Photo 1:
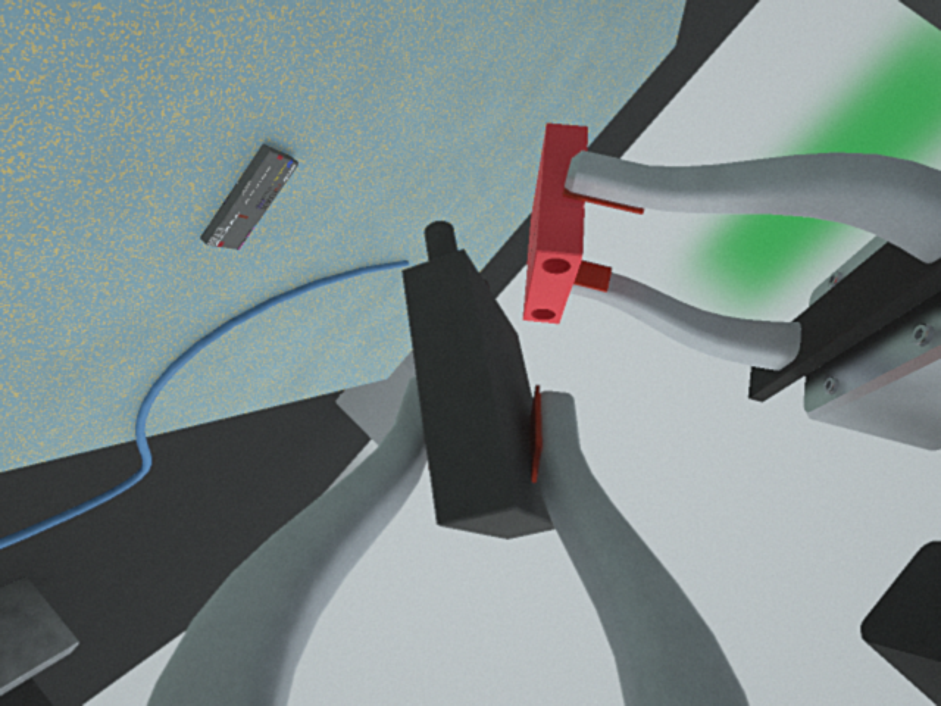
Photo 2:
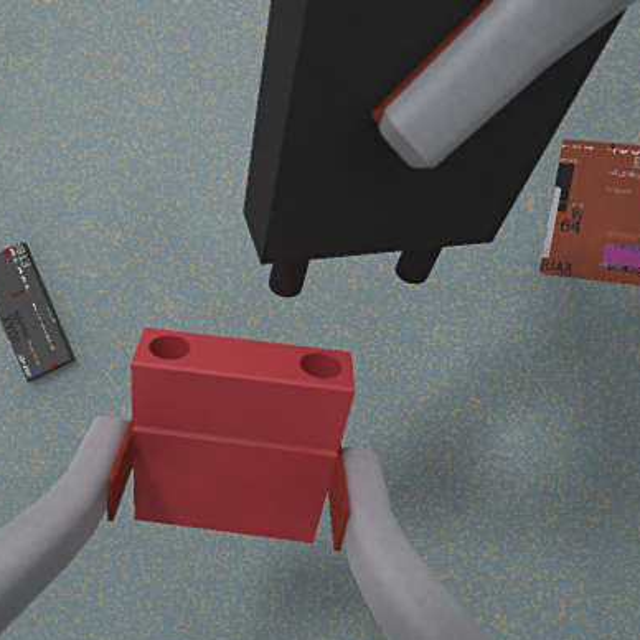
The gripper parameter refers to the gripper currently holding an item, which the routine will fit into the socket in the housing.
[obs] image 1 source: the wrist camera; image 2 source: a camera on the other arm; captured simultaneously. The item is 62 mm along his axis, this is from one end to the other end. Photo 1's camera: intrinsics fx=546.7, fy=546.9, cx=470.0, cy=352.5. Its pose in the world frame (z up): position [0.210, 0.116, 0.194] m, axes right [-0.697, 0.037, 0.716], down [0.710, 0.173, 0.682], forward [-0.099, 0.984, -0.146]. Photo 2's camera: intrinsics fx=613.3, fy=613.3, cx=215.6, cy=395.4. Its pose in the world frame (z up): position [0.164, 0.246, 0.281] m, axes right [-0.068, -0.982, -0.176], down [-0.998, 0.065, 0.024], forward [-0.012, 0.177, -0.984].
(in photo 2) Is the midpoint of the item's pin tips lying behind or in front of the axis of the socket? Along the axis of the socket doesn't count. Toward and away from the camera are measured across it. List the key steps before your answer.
Photo 2: tip at (348, 280), socket at (244, 356)
Photo 1: tip at (458, 258), socket at (549, 292)
Let g be the gap along the axis, d the offset away from photo 2's camera, and s the offset to the right in photo 2
s ≈ 16.1 mm
In photo 2 it looks 17.1 mm out along the axis: 0.81 g + 0.58 d - 0.05 s = 17.1
In photo 1 it looks -21.8 mm across the axis (right is positive): -0.98 d + 0.19 s = -21.8
Solving: g = 3.9 mm, d = 25.4 mm
Answer: behind
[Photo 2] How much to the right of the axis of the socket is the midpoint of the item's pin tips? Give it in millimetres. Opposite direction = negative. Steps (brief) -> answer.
Tip at (348, 280), socket at (244, 356)
Gap along the axis ≈ 4.0 mm
Pushed straight in, it lands at (344, 298)
Its miss has a component of 87.2 px to the right
Scale that way ≈ 5.41 px/mm
Offset = 87.2 / 5.41 = 16.1 mm
Answer: 16.1
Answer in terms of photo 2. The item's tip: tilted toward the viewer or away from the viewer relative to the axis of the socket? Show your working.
If it were straight, the item would be seen about 63° from end-on
It's seen about 47° from end-on
Its back end leans 63 - 47 = 16° toward the viewer, so its tip points away from the viewer
Answer: away
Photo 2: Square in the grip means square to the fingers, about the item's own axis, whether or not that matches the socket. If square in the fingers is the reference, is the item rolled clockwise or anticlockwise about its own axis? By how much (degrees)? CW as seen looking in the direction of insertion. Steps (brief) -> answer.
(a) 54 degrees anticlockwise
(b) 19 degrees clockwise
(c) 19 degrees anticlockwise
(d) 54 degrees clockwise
Across its tip, its midline runs from (269, 288) to (425, 272)
Square in the fingers, that would run from (267, 268) to (431, 292)
So it's rolled about 19° anticlockwise
Answer: c
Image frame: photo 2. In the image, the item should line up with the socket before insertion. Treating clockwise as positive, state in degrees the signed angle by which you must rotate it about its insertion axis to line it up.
+19°
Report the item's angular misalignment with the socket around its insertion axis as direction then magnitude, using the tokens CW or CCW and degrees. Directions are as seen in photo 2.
CCW 19
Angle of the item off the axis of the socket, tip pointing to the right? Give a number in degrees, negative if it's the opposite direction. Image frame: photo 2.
-3
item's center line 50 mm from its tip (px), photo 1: (498, 464)
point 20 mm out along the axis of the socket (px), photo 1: (544, 360)
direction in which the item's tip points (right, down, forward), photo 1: [-0.17, -0.89, 0.42]
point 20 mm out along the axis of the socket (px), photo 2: (258, 249)
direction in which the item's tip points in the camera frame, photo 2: [-0.07, 0.56, 0.83]
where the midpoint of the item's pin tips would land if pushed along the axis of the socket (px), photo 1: (460, 244)
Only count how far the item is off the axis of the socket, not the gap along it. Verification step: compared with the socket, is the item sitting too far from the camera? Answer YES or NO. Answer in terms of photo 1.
NO
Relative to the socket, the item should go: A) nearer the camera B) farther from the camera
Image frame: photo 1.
B
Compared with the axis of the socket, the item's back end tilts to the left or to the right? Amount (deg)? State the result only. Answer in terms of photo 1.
right, 16 degrees
